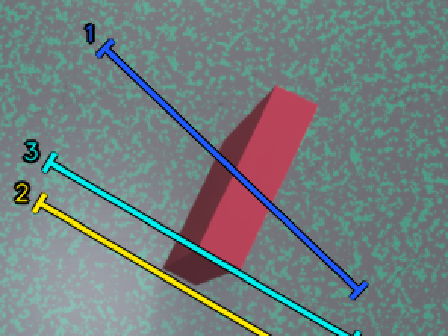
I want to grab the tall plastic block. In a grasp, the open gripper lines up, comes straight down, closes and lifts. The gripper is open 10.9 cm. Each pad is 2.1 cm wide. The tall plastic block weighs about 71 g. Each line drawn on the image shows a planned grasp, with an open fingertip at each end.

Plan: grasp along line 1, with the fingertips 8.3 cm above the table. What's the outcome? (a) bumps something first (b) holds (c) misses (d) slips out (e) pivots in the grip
b
